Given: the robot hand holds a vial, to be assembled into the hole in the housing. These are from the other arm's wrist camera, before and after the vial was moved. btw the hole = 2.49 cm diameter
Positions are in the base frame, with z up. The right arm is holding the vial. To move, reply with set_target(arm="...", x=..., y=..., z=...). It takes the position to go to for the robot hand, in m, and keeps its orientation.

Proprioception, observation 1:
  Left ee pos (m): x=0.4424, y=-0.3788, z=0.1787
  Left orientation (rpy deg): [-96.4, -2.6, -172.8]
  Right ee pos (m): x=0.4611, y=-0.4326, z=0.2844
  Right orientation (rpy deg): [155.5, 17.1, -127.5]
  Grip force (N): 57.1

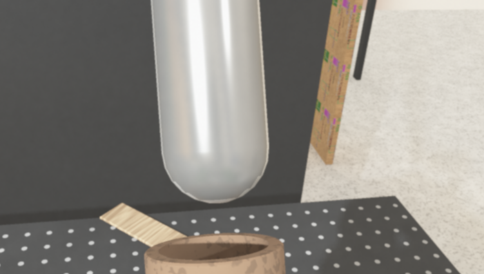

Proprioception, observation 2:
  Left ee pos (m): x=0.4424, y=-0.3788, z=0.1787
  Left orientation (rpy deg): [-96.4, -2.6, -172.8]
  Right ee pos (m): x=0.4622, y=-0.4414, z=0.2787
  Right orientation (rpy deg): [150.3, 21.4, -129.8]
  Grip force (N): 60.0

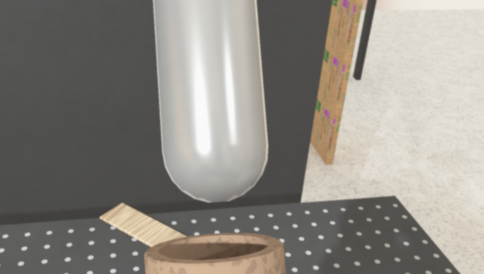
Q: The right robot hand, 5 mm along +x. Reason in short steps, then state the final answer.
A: Now at x=0.4622, y=-0.4414, z=0.2787
Move by x=0.0050, y=0.0000, z=0.0000
x: 0.4622 + 0.0050 = 0.4672
y: -0.4414 + 0.0000 = -0.4414
z: 0.2787 + 0.0000 = 0.2787
Final answer: set_target(arm="right", x=0.4672, y=-0.4414, z=0.2787)
